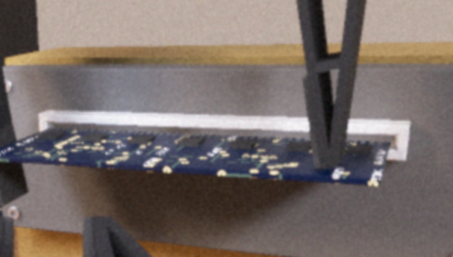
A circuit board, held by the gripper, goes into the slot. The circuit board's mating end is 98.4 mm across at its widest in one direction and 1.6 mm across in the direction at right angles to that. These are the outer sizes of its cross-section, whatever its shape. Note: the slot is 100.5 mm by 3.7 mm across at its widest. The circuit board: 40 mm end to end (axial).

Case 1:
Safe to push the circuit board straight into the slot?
Yes. It's lined up and straight, so guide it straight in.

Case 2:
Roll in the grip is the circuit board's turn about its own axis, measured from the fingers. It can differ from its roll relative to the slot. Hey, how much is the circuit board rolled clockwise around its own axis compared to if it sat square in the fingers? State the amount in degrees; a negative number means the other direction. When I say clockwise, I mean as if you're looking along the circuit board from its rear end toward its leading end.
+11
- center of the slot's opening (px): (202, 135)
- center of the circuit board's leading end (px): (201, 136)
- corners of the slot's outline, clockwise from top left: (47, 122), (393, 135), (392, 150), (48, 134)
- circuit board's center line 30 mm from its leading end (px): (168, 159)
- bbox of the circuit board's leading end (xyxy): [55, 128, 379, 147]
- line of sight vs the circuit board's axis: 19 deg
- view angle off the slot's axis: 19 deg
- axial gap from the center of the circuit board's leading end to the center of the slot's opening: 0.3 mm
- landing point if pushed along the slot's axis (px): (201, 136)
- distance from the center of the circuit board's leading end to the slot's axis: 0.4 mm
